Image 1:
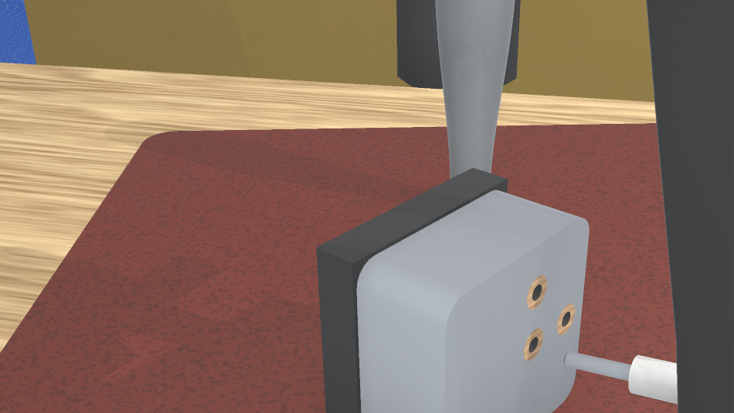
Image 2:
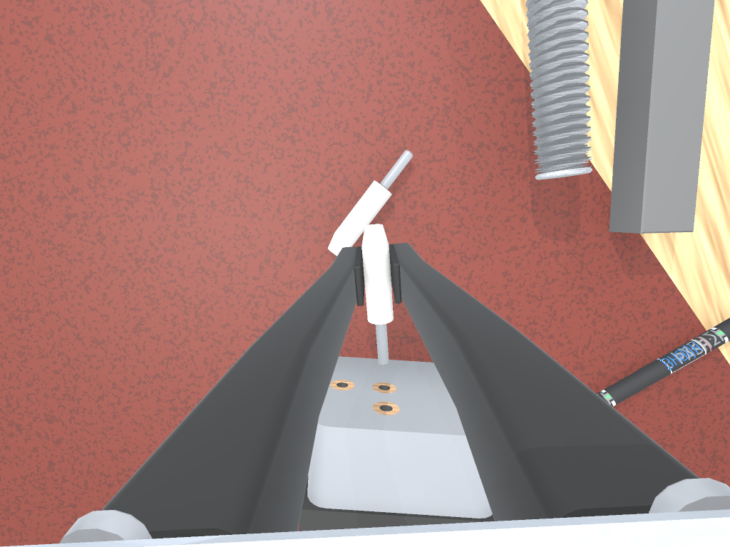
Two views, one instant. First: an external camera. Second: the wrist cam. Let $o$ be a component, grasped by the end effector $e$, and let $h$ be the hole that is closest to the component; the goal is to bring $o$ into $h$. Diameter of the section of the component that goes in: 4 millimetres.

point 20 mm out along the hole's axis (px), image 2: (388, 336)
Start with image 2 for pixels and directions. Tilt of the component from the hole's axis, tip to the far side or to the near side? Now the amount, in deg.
far side, 8°
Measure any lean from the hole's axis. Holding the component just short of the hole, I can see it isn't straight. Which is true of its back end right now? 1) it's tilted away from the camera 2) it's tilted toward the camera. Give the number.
2
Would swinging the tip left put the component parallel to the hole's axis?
yes
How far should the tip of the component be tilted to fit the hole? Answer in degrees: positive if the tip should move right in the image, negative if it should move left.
-7°
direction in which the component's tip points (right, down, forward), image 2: [0.08, 0.96, 0.27]
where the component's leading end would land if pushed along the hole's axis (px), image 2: (382, 387)
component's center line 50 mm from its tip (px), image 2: (374, 232)
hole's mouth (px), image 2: (384, 387)
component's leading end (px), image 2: (383, 363)
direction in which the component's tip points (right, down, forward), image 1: [-0.81, -0.11, 0.58]
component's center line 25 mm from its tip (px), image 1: (664, 380)
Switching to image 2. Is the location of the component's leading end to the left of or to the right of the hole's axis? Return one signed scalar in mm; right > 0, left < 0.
-0.9
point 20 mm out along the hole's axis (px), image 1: (601, 375)
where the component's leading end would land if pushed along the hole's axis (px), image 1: (535, 344)
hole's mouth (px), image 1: (533, 344)
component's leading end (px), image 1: (566, 358)
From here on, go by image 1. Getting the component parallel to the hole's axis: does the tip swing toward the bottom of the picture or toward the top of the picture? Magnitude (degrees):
up, 11°
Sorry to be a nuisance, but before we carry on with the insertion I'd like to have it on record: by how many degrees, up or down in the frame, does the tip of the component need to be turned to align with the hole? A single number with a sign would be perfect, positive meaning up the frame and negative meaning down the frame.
+11°
